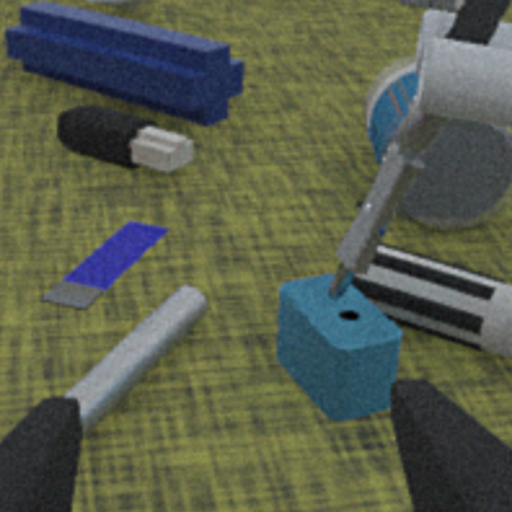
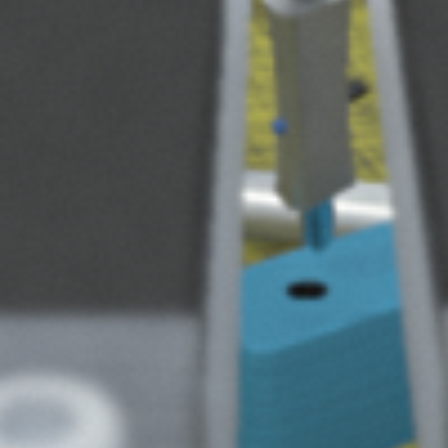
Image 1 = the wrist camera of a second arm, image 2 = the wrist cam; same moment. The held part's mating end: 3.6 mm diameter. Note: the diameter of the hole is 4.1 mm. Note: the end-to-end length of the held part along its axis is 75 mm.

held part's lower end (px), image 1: (332, 298)
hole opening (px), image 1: (349, 315)
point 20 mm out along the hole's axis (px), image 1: (358, 226)
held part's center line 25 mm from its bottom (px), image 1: (385, 196)
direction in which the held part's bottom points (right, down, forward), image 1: [-0.38, 0.72, 0.58]
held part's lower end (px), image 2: (318, 247)
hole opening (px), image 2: (306, 290)
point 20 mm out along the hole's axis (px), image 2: (299, 109)
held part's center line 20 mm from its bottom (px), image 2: (312, 106)
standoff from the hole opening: 3 mm
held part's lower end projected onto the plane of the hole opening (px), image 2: (319, 271)
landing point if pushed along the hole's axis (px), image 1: (331, 310)
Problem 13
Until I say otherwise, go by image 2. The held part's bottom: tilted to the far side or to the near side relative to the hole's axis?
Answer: far side
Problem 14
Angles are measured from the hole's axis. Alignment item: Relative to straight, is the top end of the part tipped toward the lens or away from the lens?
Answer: The top end is tipped 20° toward the lens.
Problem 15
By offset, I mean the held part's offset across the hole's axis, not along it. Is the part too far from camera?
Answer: Yes
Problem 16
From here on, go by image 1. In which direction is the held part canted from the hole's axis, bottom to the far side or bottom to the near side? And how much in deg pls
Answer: 0°
